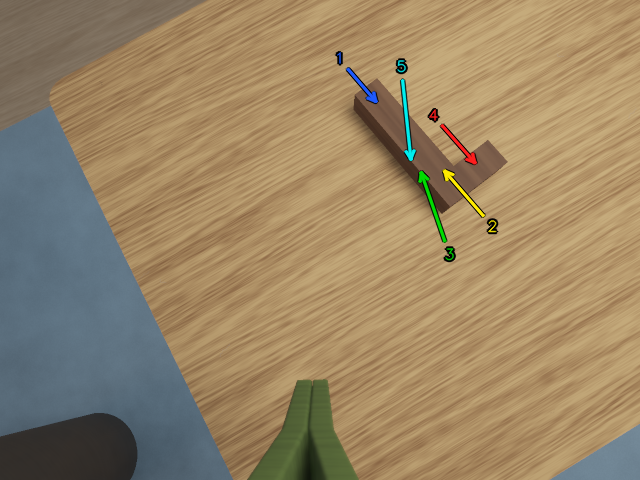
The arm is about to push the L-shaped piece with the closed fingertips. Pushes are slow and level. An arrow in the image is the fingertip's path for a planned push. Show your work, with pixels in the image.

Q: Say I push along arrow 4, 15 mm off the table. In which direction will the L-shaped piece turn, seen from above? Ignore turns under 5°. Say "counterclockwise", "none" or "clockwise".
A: Center of mass: [424, 151]
Path: [442, 125] to [474, 162]
Looking along the push, its line passes 19 mm left of the center of mass.
Pushing on the left turns it clockwise.
Answer: clockwise
